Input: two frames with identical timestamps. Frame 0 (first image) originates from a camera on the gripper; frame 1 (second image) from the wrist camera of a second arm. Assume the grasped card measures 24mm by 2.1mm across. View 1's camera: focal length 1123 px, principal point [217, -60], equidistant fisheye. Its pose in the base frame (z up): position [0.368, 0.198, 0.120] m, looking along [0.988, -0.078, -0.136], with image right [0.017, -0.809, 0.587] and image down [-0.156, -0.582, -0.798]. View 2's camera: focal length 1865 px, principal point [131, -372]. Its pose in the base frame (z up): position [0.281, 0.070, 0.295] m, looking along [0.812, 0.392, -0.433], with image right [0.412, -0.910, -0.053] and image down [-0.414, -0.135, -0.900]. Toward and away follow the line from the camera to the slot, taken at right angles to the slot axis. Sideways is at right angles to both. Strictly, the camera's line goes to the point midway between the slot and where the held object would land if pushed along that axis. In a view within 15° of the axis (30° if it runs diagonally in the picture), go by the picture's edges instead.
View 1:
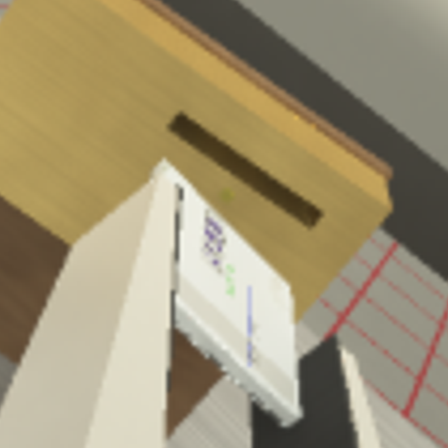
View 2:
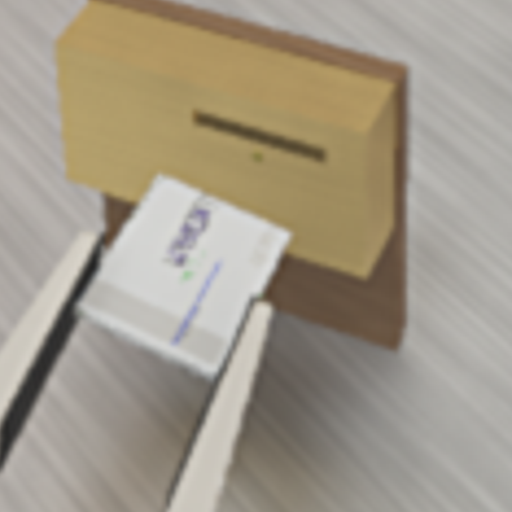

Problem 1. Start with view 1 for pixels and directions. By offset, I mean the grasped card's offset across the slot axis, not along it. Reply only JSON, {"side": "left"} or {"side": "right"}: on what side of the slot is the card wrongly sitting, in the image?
{"side": "left"}
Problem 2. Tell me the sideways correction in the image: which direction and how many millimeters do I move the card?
Right, 2.1 mm
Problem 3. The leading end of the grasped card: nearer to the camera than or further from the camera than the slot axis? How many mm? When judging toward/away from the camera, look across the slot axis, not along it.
Further, 3.4 mm
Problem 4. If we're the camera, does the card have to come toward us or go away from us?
toward us
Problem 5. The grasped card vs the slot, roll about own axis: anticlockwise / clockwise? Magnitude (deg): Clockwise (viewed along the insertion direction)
Clockwise, 12°
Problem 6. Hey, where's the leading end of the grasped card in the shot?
[222, 229]
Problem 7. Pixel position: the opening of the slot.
[246, 171]
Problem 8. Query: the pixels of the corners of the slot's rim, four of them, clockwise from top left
[179, 110], [324, 213], [311, 230], [166, 128]
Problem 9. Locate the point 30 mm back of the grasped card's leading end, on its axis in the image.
[216, 343]
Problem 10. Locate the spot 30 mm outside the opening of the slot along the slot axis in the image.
[236, 256]
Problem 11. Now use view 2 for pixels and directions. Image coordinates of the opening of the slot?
[257, 136]
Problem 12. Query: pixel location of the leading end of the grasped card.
[223, 206]
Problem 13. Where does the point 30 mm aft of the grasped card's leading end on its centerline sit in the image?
[149, 335]
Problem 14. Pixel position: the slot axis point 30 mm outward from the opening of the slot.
[181, 252]
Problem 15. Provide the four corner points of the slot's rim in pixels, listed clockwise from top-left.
[191, 109], [325, 149], [325, 163], [192, 123]
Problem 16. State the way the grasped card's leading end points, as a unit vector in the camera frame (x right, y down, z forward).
[0.42, -0.41, 0.81]
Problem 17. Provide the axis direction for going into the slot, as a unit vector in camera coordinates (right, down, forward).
[0.46, -0.41, 0.79]
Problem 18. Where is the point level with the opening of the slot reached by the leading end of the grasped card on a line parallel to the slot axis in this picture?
[257, 153]
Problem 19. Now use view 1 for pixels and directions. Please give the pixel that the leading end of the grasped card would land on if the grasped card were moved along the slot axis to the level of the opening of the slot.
[228, 192]
